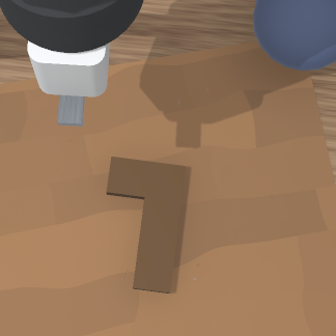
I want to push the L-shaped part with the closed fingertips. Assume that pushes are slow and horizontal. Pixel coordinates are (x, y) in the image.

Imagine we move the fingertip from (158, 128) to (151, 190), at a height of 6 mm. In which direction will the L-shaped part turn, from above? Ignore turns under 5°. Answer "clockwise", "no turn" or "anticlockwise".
no turn
